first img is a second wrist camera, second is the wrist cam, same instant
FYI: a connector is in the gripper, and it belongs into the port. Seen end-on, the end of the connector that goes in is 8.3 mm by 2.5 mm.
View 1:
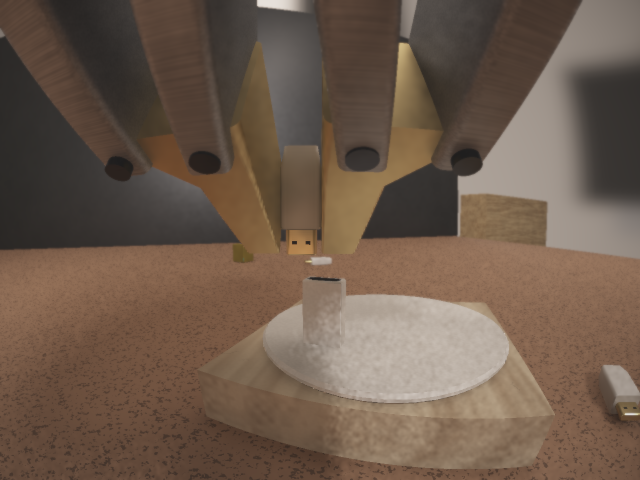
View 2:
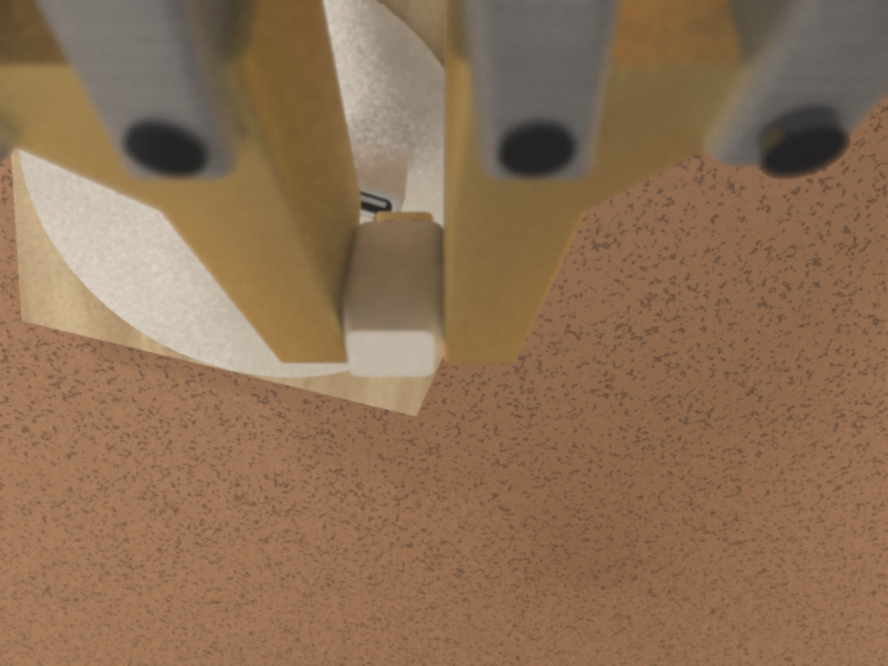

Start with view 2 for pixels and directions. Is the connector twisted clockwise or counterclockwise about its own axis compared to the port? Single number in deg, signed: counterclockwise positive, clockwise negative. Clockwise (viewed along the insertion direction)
+19
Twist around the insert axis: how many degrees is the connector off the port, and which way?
19°, counterclockwise
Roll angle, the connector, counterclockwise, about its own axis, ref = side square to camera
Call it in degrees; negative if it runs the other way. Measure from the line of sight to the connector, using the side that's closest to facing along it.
+7
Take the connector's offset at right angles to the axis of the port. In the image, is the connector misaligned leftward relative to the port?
No
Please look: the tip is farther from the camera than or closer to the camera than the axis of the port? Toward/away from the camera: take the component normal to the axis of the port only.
Closer
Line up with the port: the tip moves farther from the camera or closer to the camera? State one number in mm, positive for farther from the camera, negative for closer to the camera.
+2
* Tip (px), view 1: (301, 254)
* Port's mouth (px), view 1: (324, 279)
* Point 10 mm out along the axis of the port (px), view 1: (324, 243)
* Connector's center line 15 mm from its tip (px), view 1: (301, 199)
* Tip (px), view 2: (403, 219)
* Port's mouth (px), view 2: (363, 201)
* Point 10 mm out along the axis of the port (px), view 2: (356, 234)
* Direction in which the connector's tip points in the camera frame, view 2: [0.00, -0.61, 0.79]
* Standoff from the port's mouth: 7 mm
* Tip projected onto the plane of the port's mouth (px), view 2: (405, 196)
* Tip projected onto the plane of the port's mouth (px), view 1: (301, 279)
